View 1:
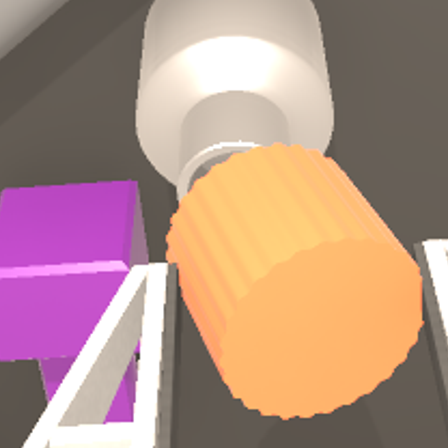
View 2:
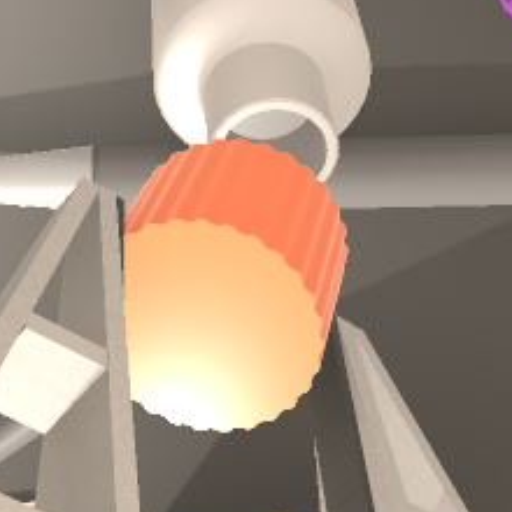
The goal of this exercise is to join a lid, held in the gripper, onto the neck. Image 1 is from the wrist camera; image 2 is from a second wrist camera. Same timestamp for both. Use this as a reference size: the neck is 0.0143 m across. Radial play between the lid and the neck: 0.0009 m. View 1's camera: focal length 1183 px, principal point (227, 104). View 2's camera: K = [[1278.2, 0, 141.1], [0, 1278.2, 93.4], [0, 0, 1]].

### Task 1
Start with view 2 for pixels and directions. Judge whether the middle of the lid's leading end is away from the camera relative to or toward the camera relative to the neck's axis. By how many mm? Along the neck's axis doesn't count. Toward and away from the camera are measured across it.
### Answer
away, 0.7 mm
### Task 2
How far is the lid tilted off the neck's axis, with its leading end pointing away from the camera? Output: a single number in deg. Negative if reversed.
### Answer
13.1
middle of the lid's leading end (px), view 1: (261, 230)
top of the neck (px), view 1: (236, 192)
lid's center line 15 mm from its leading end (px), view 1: (315, 315)
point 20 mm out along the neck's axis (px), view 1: (239, 305)
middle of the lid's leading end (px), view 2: (239, 237)
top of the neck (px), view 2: (273, 154)
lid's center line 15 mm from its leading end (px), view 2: (207, 313)
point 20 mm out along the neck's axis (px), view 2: (292, 276)
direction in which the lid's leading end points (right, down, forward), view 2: [0.26, -0.36, 0.89]
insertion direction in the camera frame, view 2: [0.00, -0.54, 0.84]
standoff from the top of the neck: 12.4 mm
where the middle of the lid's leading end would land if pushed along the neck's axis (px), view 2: (231, 164)
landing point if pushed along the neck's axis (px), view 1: (258, 164)
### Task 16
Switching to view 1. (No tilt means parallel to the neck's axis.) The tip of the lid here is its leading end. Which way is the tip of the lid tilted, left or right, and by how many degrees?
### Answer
Left, 18.8 degrees
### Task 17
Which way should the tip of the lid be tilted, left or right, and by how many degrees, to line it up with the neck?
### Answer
Right, 18.8 degrees
